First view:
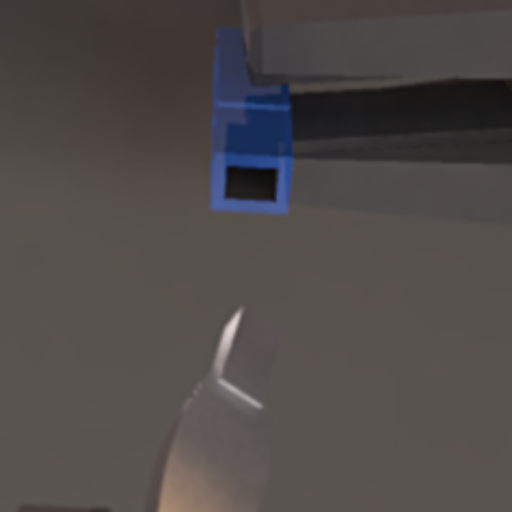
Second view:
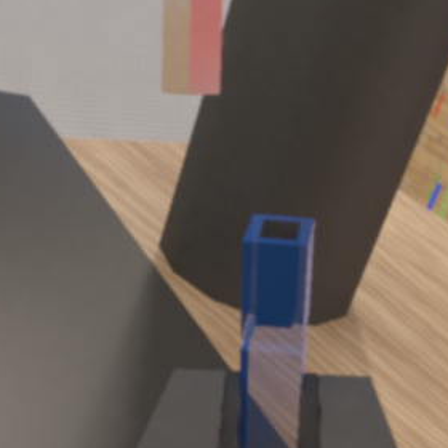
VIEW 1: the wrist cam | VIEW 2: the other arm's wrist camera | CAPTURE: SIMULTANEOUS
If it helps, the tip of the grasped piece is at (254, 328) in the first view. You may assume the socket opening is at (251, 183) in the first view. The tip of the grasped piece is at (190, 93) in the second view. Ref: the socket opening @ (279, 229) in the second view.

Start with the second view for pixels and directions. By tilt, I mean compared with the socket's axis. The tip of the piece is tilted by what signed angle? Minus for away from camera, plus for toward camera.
+10.0°
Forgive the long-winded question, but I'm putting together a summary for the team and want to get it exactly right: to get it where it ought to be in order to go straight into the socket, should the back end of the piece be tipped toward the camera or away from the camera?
Toward
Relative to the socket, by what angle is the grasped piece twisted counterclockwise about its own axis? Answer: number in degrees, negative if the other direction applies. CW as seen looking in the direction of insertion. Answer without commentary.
-28.4
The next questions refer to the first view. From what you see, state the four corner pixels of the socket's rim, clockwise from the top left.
(226, 165), (279, 168), (276, 202), (223, 199)
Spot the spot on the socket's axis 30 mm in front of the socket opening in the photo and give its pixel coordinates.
(254, 361)
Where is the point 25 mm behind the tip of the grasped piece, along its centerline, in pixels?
(204, 494)
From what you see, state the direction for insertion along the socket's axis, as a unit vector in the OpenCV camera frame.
[0.03, -0.66, 0.75]
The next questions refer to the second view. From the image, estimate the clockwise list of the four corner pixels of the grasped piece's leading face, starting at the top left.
(161, 92), (193, 91), (219, 94), (188, 95)
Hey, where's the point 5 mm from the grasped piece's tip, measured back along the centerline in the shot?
(192, 34)
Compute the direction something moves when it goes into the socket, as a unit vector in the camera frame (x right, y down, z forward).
[-0.05, 0.87, 0.48]
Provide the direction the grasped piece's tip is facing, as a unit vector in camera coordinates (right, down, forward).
[-0.05, 0.94, 0.32]
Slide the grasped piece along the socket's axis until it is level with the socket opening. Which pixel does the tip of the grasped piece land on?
(190, 226)
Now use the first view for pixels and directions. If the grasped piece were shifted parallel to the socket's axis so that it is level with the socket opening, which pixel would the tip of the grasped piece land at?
(253, 260)
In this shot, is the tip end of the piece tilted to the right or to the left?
It's tilted to the right.
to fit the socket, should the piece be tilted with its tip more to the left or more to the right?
left
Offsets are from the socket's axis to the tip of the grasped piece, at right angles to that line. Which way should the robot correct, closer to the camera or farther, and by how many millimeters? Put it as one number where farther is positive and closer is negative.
-8 mm
